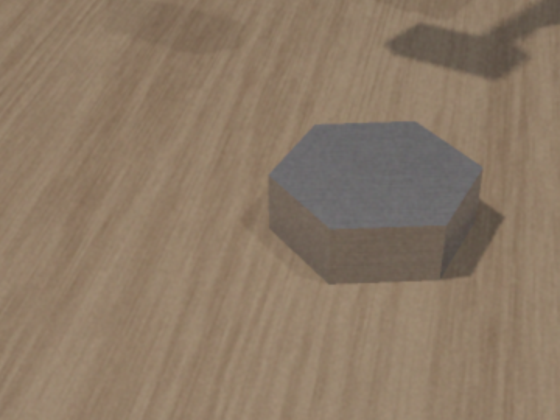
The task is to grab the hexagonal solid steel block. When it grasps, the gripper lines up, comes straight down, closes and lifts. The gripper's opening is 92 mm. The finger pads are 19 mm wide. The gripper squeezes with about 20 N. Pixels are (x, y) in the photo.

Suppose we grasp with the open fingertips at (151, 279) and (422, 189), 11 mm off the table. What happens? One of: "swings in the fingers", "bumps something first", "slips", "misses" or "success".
bumps something first
